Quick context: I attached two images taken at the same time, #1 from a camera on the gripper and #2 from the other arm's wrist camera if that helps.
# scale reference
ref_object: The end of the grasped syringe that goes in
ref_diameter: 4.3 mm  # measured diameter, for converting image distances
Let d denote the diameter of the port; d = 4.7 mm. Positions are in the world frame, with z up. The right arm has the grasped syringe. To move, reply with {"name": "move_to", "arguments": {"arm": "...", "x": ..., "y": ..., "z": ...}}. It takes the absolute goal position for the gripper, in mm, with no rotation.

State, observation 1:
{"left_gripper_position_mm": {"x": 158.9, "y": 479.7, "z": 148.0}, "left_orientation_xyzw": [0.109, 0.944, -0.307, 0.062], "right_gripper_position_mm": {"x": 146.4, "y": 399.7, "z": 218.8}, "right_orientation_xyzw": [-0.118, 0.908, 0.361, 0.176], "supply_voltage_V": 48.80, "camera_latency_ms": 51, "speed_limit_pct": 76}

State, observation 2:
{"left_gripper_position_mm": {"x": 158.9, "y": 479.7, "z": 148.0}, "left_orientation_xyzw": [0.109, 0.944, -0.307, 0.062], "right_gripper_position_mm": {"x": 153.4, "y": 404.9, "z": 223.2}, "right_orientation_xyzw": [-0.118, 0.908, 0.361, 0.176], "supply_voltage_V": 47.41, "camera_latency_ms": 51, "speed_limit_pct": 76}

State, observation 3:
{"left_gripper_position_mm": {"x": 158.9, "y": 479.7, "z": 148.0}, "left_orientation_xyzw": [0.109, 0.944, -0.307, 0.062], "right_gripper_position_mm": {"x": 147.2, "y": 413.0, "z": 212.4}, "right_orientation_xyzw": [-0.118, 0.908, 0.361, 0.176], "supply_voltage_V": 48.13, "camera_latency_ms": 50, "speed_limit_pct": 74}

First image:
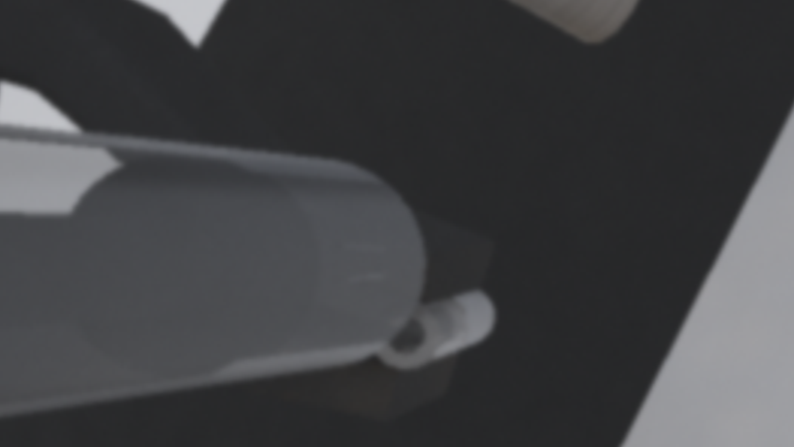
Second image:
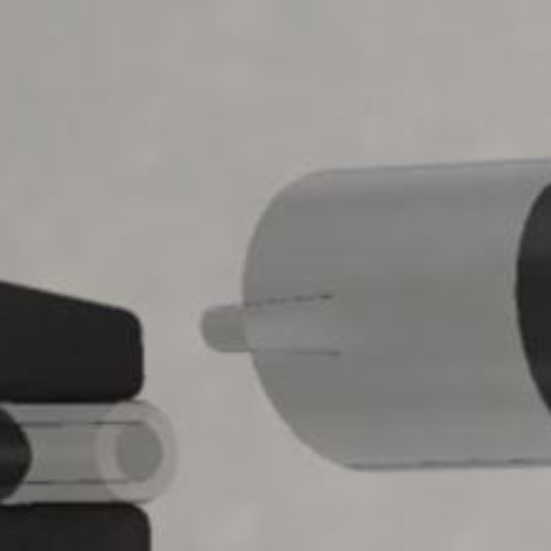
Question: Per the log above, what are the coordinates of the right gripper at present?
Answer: {"x": 147.2, "y": 413.0, "z": 212.4}
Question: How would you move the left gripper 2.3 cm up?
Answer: {"name": "move_to", "arguments": {"arm": "left", "x": 158.9, "y": 479.7, "z": 171.0}}
